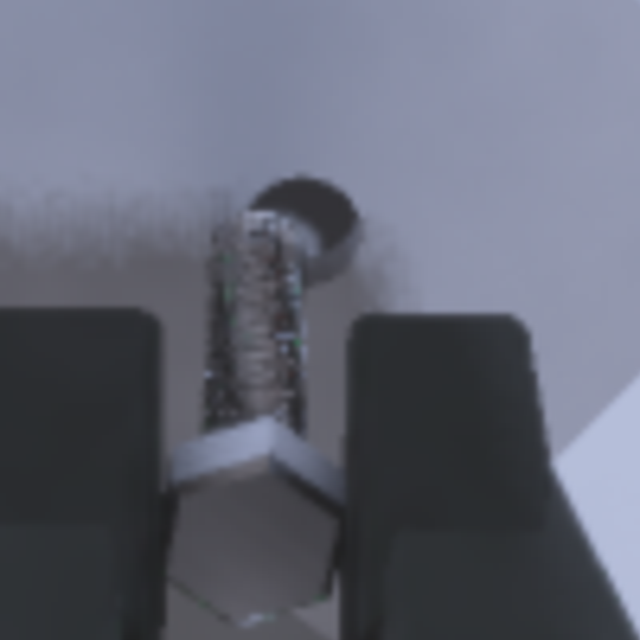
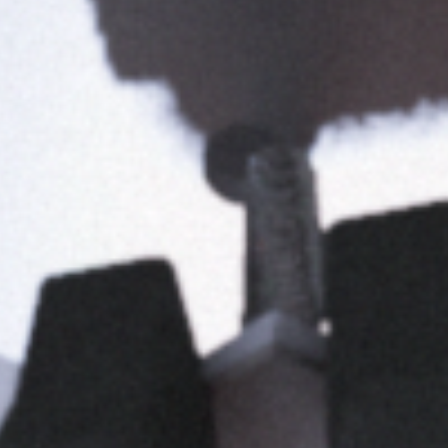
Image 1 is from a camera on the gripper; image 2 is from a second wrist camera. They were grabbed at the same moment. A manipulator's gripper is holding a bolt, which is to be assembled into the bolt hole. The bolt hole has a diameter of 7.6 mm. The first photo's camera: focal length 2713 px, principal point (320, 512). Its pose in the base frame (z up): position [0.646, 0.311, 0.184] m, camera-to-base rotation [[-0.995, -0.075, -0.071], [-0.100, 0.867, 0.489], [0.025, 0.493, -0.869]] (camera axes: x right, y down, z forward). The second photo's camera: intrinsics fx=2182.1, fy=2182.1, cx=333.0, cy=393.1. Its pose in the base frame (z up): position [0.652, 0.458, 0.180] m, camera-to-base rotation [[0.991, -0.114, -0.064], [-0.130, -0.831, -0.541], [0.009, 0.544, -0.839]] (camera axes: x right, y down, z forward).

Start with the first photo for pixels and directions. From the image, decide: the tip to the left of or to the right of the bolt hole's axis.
Left
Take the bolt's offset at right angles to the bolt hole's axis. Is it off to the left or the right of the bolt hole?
left
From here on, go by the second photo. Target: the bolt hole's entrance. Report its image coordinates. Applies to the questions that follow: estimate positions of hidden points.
(246, 166)
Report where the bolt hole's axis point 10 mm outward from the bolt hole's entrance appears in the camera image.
(243, 227)
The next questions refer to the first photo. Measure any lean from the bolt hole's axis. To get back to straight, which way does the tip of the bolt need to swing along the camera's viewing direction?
Away from the camera
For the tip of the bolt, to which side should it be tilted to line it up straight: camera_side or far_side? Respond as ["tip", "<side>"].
["tip", "far_side"]
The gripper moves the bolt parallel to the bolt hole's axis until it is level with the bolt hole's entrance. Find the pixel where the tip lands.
(256, 230)
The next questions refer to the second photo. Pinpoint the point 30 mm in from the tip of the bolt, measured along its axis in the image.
(279, 377)
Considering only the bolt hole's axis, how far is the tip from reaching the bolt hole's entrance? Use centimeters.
0.31 cm
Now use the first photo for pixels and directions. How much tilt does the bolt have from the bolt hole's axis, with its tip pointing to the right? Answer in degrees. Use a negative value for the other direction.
+0.7
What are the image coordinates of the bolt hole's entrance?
(302, 232)
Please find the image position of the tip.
(256, 250)
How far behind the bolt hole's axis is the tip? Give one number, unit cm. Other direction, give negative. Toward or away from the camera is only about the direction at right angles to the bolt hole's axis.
-0.02
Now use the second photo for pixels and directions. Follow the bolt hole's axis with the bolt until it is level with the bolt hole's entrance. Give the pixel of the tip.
(283, 160)
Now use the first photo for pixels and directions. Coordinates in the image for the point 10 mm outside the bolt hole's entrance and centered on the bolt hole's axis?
(305, 299)
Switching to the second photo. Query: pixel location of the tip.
(282, 179)
